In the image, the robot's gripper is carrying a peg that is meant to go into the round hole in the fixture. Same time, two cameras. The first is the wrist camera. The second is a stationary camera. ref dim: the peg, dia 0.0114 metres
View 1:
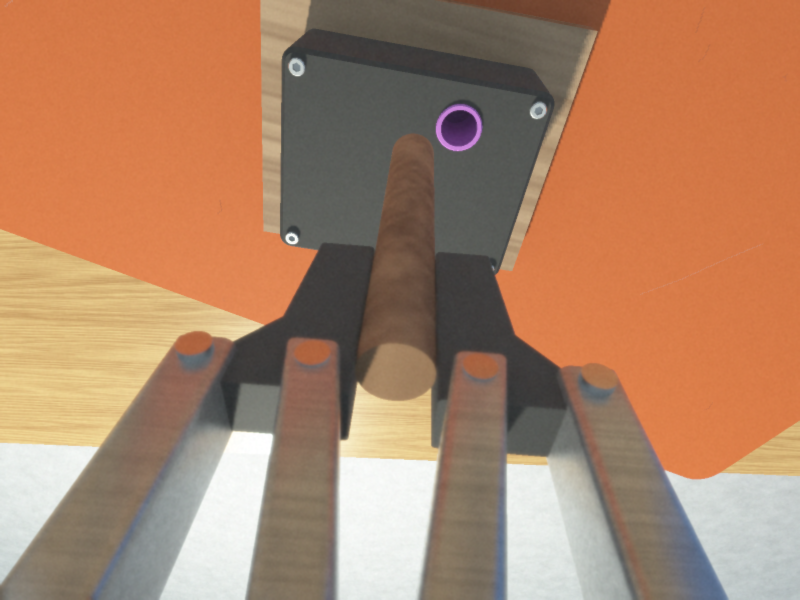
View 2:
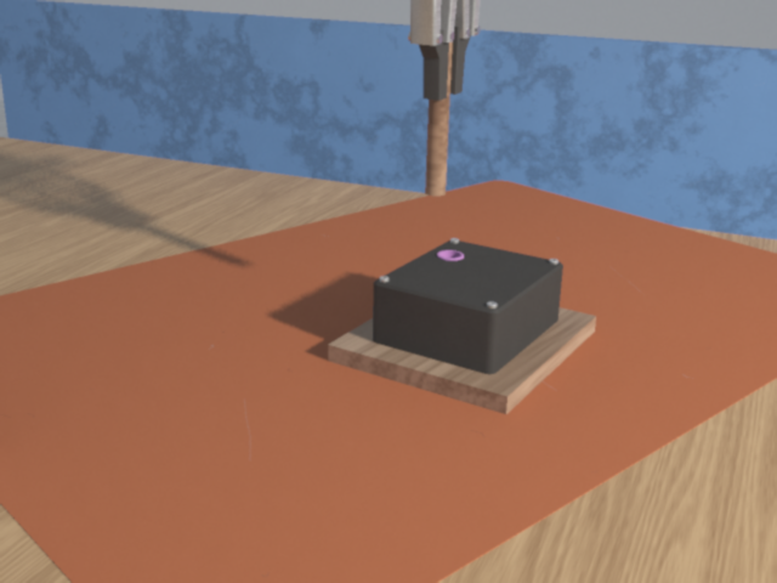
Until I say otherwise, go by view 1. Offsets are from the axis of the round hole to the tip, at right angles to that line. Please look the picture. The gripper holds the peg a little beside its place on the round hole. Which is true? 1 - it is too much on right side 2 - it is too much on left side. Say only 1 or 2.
2
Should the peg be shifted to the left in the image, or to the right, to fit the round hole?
It should be shifted to the right.
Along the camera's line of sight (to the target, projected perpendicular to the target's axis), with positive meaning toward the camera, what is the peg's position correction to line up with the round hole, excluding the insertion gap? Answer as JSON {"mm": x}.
{"mm": -6.8}
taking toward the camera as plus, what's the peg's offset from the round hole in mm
+6.8 mm
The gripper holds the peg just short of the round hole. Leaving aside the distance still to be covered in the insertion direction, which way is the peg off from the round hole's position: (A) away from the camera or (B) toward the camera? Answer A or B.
B
